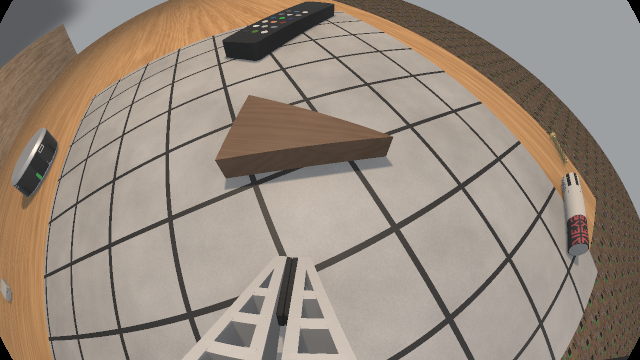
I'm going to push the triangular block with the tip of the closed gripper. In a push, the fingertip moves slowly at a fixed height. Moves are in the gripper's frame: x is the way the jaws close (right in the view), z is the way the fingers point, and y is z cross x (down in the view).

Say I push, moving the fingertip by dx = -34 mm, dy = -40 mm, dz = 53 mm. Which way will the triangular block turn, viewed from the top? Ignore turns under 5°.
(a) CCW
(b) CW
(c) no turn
b

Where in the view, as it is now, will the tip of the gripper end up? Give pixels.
[241, 135]

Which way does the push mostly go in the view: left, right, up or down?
up

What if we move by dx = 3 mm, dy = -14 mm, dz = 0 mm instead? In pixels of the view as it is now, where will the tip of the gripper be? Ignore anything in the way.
[300, 232]

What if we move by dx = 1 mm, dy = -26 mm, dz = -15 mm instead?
[286, 228]

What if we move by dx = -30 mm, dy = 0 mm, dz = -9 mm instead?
[213, 272]
